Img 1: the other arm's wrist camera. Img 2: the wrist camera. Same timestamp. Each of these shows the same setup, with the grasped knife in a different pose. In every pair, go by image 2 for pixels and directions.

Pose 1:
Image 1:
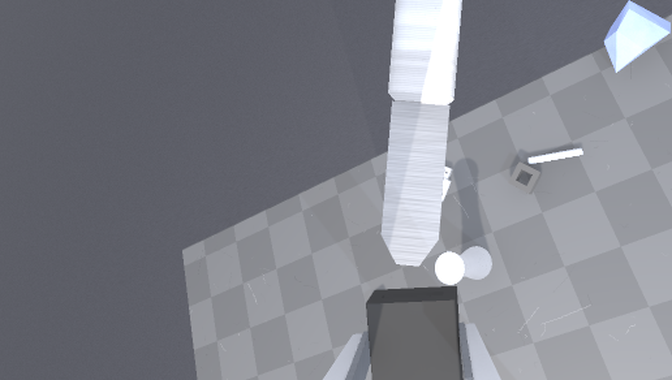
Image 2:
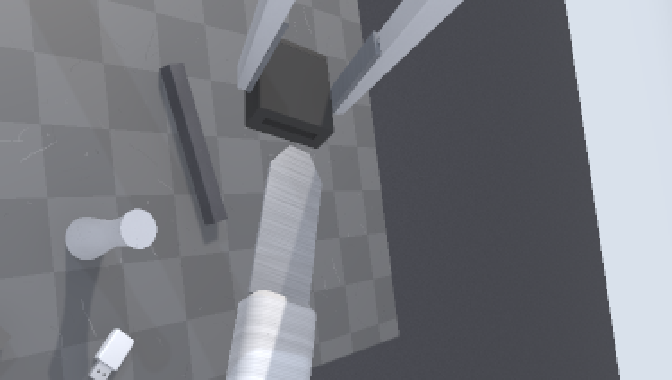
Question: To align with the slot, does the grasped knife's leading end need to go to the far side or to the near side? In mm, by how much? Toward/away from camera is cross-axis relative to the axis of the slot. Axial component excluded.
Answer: far side, 4 mm
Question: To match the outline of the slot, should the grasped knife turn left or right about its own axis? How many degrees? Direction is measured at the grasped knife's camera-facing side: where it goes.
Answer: right, 0.2°
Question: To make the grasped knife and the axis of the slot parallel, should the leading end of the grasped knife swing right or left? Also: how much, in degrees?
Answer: left, 9.0°

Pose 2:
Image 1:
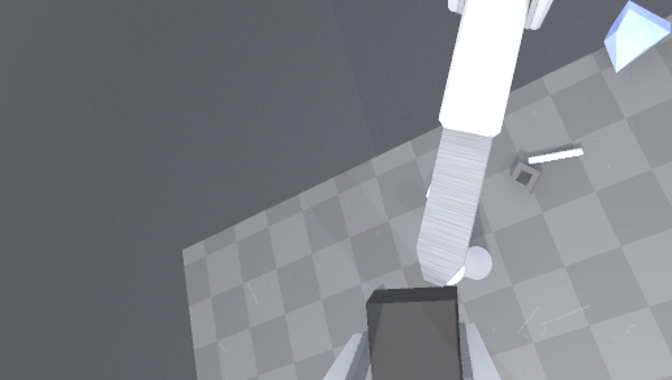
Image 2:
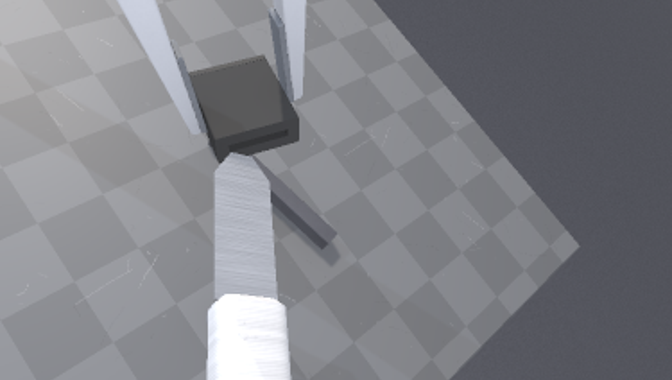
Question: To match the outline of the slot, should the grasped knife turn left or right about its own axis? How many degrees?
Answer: left, 24.5°
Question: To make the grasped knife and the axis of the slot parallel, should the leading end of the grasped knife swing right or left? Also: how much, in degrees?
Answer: left, 17.1°

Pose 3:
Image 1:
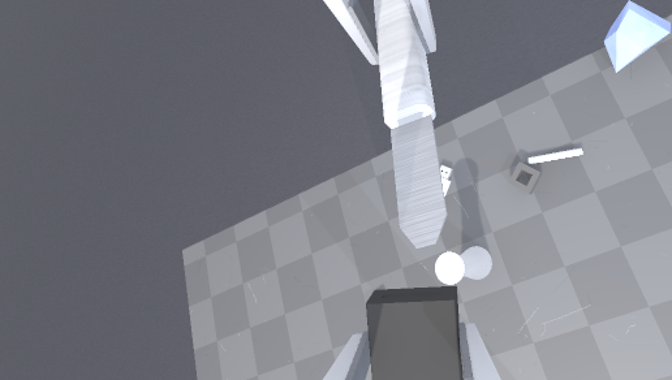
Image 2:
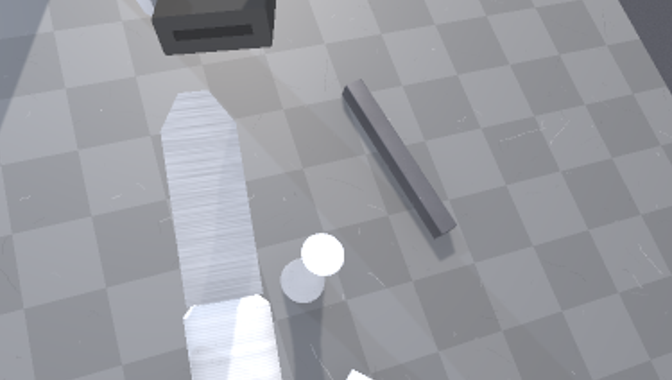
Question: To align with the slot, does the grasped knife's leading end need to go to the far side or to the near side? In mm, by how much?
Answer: near side, 7 mm
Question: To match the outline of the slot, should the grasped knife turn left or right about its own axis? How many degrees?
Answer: left, 15.0°
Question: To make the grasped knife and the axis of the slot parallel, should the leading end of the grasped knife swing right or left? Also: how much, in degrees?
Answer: right, 19.0°
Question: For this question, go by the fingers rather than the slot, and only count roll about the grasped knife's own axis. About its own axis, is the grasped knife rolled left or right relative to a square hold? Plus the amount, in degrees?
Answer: right, 8.9°

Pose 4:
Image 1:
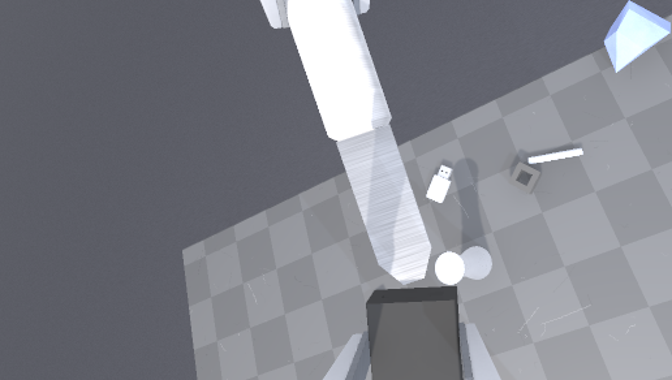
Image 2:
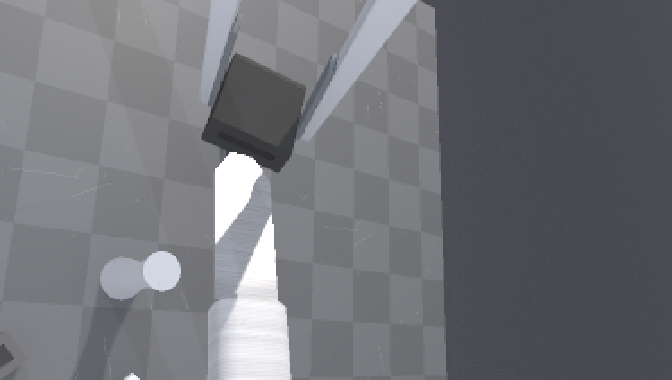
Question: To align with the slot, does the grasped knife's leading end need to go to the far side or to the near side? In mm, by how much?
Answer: 0 mm
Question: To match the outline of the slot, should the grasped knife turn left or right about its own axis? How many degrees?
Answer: right, 1.9°
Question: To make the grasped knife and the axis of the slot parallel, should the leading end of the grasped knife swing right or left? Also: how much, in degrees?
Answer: right, 14.4°

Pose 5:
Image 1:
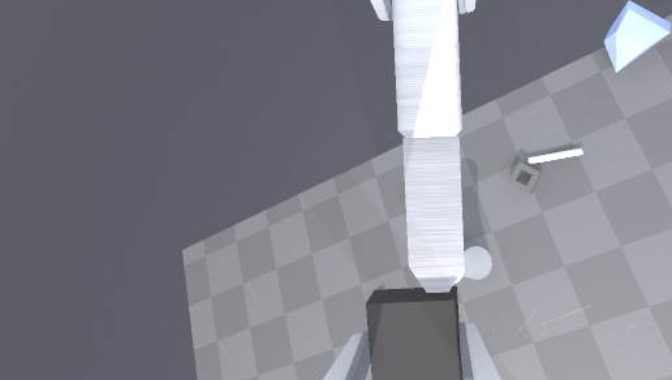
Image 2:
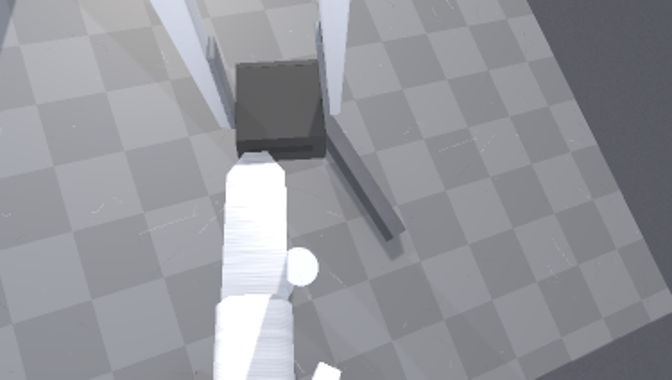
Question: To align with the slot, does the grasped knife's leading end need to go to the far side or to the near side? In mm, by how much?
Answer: near side, 1 mm
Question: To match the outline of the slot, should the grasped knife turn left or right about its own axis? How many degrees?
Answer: right, 0.4°
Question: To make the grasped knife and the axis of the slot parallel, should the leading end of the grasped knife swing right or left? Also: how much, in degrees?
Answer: left, 1.6°
